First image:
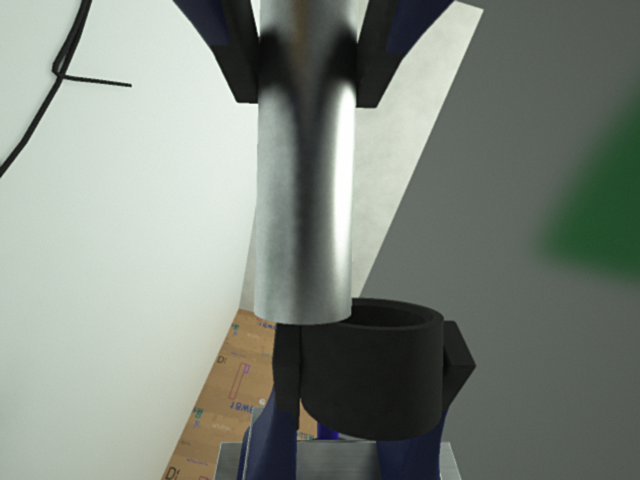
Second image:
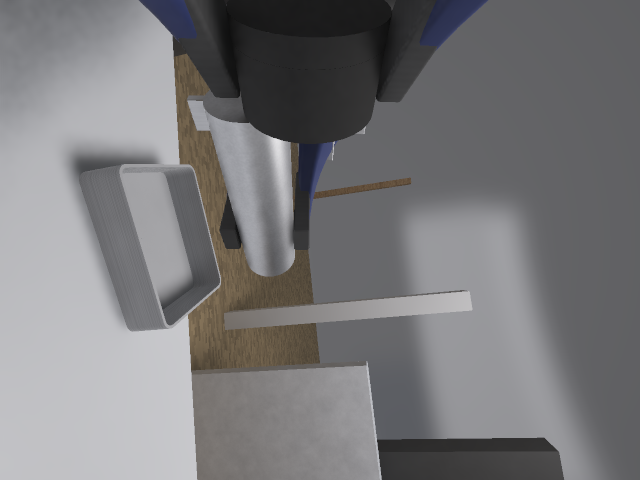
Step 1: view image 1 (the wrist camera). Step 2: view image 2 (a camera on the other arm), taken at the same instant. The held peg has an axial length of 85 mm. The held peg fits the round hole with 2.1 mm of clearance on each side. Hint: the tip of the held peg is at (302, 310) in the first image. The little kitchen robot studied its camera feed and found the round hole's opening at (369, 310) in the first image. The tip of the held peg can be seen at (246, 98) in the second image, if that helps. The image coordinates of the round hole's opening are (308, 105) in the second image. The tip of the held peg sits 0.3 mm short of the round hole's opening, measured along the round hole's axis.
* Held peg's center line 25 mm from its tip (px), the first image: (304, 216)
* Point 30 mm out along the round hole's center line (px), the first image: (372, 202)
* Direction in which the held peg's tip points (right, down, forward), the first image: [-0.02, 1.00, 0.01]
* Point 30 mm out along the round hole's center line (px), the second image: (307, 182)
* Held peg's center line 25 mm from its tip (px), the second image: (256, 165)
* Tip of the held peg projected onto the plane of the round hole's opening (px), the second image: (246, 97)
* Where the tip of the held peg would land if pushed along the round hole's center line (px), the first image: (302, 311)

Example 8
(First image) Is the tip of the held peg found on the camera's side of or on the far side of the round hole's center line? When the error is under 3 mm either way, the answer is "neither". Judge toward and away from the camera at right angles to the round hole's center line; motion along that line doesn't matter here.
Camera's side

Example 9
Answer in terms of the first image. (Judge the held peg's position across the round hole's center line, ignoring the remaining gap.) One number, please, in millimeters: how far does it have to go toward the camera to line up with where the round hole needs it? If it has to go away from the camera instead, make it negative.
-5 mm

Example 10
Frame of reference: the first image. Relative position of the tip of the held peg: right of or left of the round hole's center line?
Left

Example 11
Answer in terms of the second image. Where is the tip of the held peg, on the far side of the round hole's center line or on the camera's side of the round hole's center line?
Far side

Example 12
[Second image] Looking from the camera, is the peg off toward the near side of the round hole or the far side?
Far side
